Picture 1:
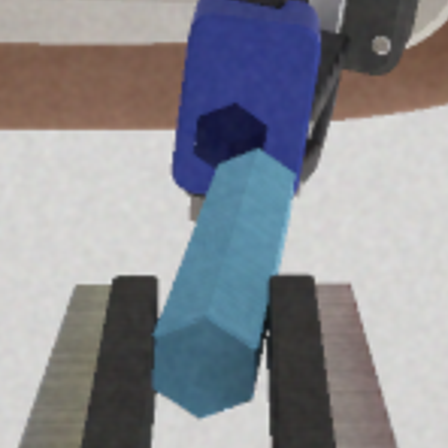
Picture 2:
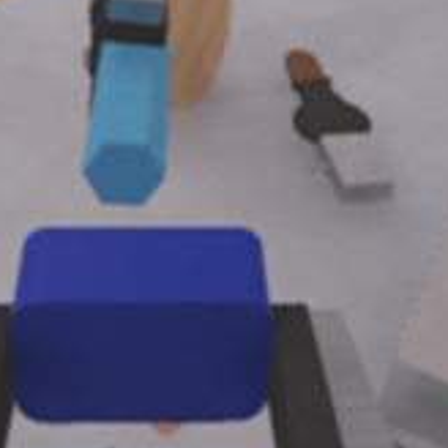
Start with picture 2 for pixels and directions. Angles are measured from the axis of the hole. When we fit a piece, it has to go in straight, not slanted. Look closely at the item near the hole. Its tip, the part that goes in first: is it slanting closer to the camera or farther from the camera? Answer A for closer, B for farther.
A
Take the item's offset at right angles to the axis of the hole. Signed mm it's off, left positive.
-1.7 mm
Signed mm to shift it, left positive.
1.7 mm
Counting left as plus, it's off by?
-1.7 mm
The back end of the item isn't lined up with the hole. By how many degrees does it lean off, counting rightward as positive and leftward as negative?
+2°
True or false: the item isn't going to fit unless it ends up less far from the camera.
False
